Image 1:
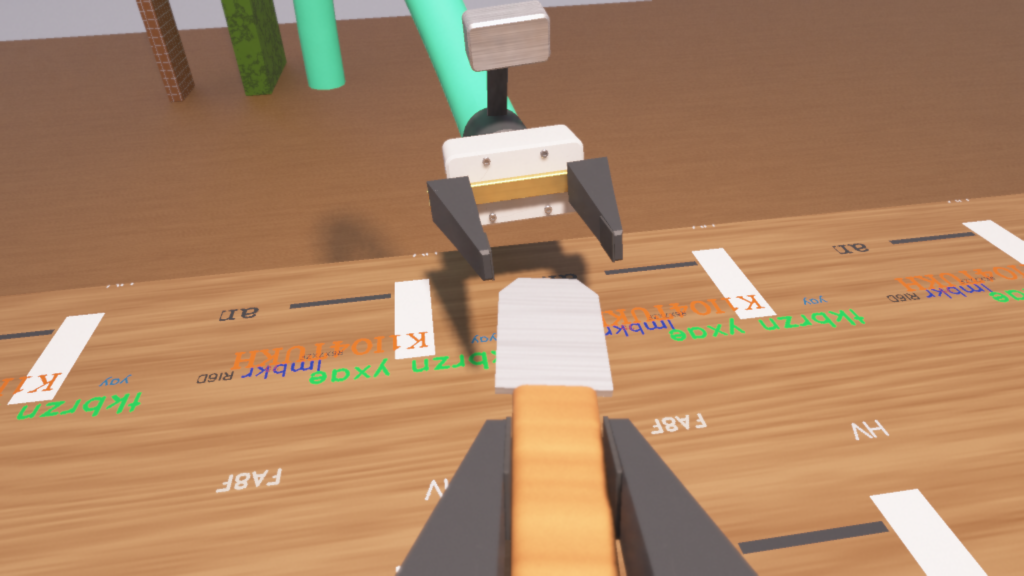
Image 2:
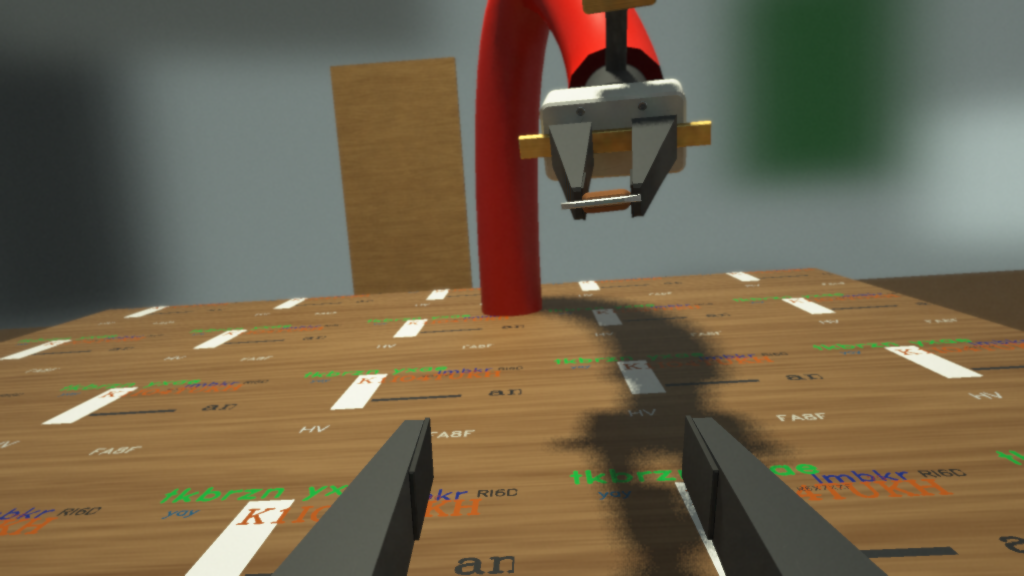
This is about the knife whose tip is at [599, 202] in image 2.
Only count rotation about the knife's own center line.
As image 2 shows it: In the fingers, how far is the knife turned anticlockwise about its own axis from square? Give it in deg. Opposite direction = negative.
3

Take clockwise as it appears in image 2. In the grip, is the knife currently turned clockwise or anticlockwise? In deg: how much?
3 deg anticlockwise
